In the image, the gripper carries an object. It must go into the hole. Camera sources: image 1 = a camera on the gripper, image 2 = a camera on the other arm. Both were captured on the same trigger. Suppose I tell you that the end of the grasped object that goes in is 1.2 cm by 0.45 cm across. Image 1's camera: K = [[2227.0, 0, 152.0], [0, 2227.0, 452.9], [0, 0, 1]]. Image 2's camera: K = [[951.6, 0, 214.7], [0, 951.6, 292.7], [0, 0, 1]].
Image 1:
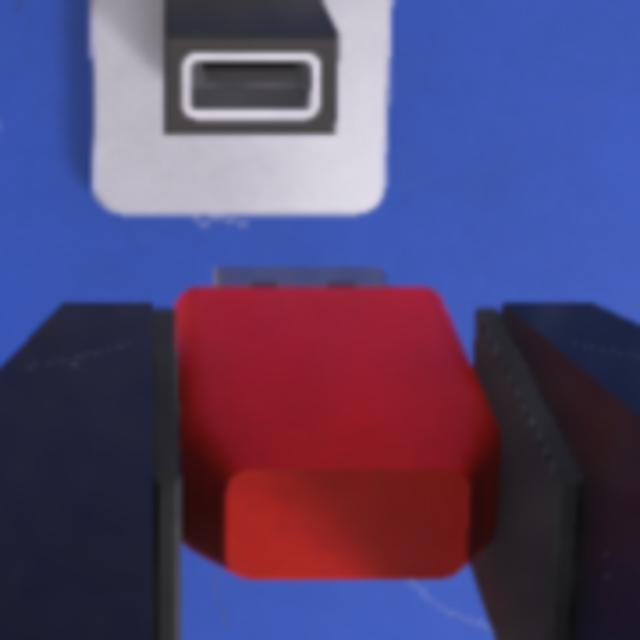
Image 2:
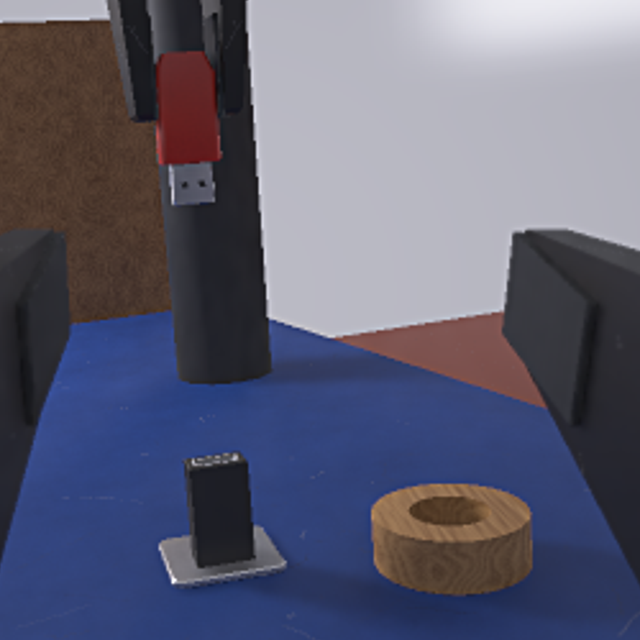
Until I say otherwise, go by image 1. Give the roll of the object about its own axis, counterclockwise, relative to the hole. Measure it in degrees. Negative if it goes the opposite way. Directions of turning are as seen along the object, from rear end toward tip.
0
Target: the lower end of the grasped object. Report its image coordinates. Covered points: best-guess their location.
[297, 295]
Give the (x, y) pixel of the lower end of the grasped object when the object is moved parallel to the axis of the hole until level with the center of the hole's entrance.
[251, 87]
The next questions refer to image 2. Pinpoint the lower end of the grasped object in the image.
[193, 203]
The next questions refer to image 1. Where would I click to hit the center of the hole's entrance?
[251, 85]
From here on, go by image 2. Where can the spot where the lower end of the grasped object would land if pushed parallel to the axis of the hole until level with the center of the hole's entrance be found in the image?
[215, 459]
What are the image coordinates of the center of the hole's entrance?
[215, 459]
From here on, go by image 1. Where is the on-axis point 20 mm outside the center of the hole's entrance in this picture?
[259, 125]
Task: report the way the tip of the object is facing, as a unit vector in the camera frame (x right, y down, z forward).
[0.00, -0.34, 0.94]
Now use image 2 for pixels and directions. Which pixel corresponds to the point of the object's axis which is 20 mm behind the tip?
[187, 135]
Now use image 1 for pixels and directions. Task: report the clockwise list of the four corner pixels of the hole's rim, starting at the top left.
[190, 61], [312, 61], [311, 110], [190, 110]
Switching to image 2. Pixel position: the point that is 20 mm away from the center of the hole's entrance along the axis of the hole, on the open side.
[209, 396]
